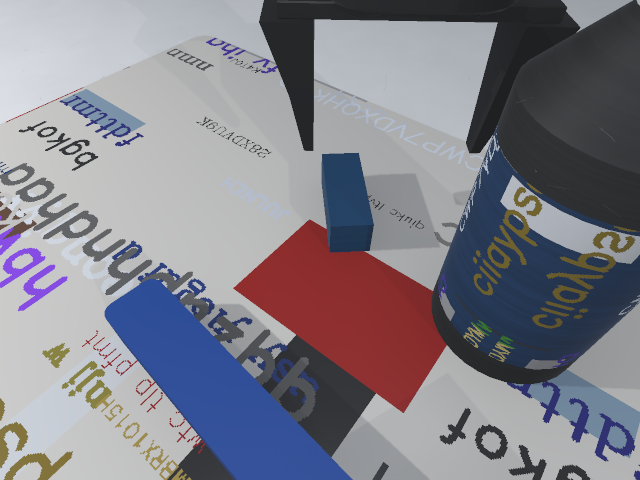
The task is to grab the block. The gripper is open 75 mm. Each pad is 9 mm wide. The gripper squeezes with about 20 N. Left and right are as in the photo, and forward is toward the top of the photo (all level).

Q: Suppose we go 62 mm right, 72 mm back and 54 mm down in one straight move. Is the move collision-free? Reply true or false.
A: false
